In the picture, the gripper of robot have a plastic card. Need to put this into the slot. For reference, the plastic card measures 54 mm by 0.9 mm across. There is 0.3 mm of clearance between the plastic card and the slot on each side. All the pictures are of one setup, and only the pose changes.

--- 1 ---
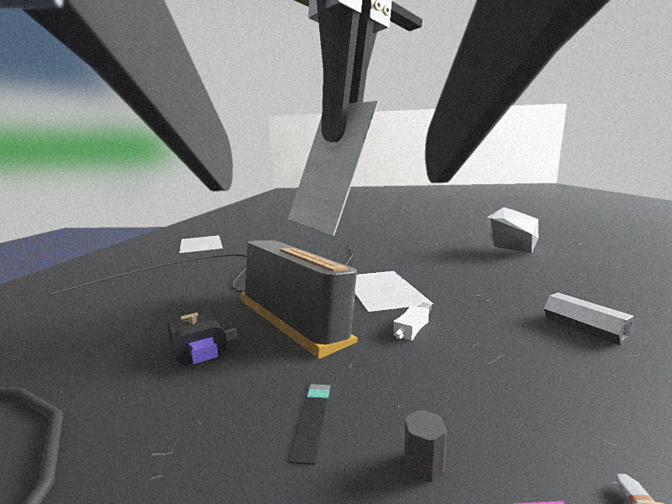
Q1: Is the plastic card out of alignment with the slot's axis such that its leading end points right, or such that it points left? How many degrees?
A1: 14° left
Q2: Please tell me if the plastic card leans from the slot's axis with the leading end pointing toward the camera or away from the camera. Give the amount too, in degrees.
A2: 6° toward
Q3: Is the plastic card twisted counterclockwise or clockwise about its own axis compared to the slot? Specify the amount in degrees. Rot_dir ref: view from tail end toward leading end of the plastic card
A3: 2° counterclockwise

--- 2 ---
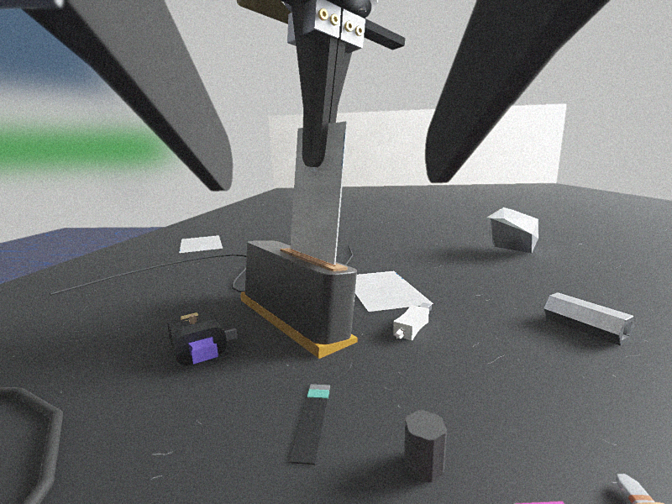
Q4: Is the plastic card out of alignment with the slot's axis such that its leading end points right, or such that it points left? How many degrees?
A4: 0°
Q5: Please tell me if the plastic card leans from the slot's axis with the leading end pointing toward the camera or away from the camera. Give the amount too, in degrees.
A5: 0°
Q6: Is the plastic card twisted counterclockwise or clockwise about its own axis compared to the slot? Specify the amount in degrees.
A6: 0°

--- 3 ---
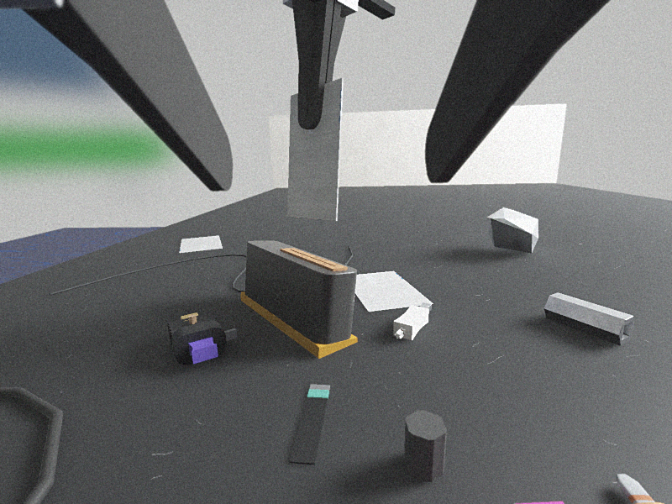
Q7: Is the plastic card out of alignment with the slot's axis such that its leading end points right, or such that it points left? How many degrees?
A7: 2° right
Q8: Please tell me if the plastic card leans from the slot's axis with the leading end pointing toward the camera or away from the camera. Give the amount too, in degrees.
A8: 3° toward
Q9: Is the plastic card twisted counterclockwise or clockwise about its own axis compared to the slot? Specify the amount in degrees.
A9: 4° counterclockwise

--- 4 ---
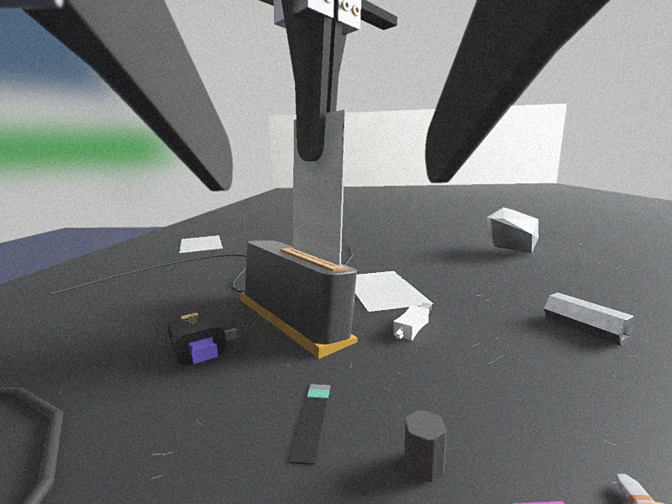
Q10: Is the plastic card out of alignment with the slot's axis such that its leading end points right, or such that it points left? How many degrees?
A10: 3° right
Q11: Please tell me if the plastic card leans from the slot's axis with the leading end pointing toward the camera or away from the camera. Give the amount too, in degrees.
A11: 2° away
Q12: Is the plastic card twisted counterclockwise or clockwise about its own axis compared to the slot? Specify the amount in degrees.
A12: 1° clockwise

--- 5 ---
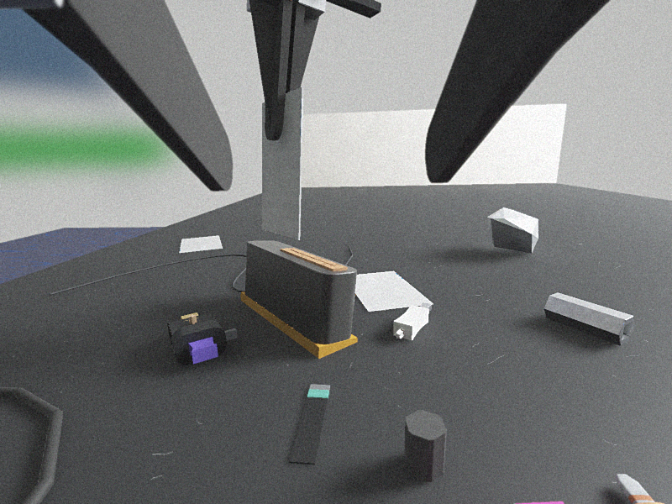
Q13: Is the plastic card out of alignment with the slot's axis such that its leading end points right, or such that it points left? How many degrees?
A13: 3° right
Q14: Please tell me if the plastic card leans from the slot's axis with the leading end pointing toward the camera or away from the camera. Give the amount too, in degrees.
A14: 0°
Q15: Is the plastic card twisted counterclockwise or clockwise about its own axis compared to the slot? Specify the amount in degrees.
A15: 3° clockwise

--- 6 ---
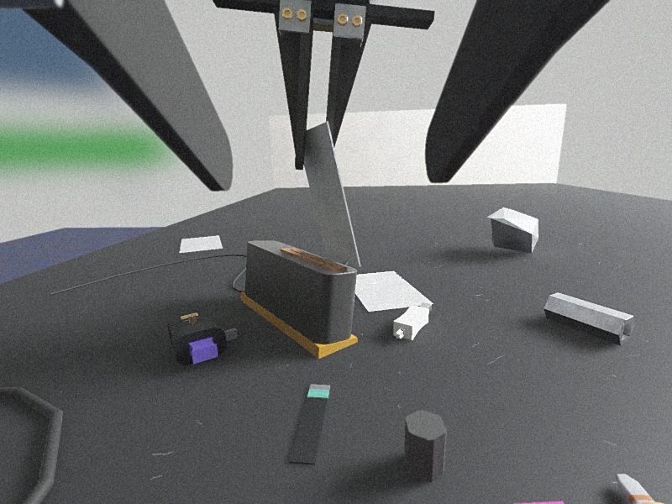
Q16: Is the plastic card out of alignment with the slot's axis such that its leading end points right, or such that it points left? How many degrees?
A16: 18° right
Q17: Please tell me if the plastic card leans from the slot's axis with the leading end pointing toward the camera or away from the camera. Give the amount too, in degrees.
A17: 6° away
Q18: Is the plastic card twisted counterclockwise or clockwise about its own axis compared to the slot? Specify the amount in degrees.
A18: 13° clockwise
